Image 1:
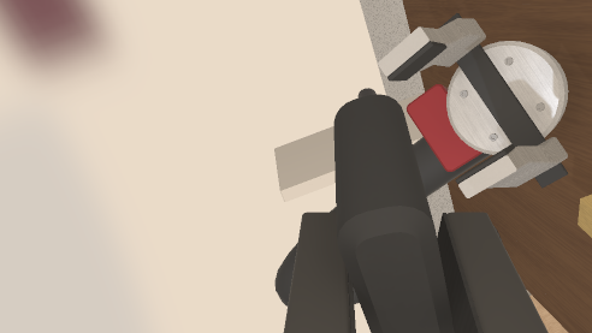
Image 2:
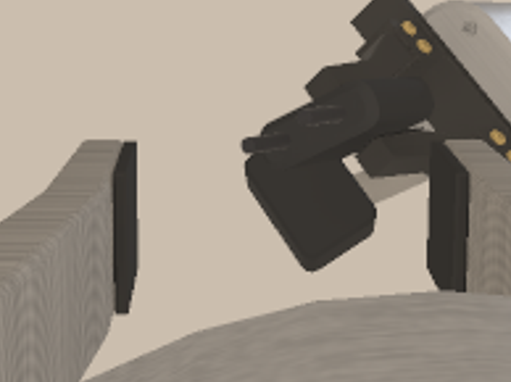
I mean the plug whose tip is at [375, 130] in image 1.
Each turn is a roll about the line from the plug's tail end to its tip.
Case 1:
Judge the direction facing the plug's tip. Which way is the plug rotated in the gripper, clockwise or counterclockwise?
Clockwise
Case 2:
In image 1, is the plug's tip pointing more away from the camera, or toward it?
Away
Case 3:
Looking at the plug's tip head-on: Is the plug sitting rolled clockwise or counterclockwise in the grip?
Clockwise
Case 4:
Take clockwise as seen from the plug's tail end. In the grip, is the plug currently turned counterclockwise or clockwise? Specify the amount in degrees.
Counterclockwise, 16°
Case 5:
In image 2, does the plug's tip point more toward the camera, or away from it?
Toward
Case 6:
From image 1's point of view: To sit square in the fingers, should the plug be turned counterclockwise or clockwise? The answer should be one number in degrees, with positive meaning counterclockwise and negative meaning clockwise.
-16
